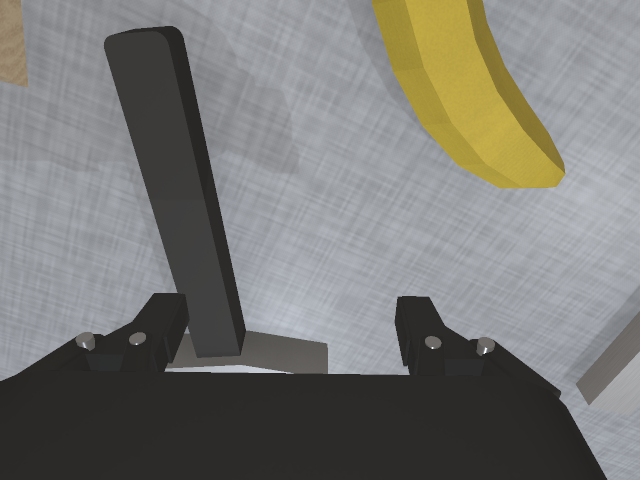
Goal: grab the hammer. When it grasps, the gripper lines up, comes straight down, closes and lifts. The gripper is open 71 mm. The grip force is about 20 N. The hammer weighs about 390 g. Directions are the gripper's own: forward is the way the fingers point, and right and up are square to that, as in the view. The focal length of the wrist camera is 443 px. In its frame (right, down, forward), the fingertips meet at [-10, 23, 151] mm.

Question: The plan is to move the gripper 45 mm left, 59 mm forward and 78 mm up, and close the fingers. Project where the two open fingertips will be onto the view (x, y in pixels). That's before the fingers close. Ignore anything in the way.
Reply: [76, 36] and [269, 38]

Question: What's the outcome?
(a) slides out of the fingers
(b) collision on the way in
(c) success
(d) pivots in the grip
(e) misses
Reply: d
